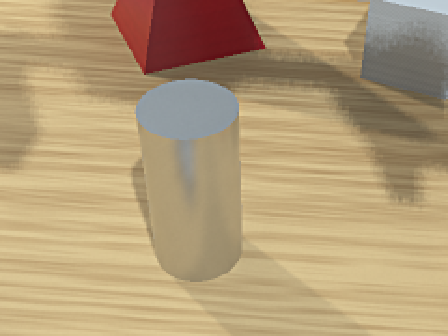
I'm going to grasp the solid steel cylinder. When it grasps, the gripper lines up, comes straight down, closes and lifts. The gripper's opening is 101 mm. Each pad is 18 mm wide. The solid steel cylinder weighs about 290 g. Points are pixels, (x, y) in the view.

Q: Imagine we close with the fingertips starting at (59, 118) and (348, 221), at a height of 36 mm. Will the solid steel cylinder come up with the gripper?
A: Yes.
